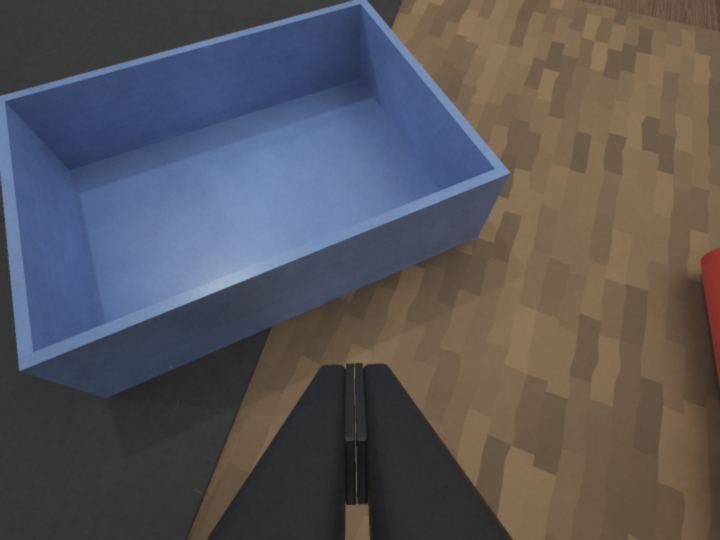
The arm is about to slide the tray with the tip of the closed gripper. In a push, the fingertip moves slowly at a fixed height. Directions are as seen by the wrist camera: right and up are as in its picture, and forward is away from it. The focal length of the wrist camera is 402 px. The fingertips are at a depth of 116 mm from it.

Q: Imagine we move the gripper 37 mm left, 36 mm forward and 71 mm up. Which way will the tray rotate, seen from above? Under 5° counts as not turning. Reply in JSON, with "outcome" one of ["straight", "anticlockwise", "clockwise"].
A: {"outcome": "straight"}

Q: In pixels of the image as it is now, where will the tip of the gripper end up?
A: [257, 173]

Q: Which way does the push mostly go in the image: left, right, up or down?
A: up

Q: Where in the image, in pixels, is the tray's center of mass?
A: [255, 182]
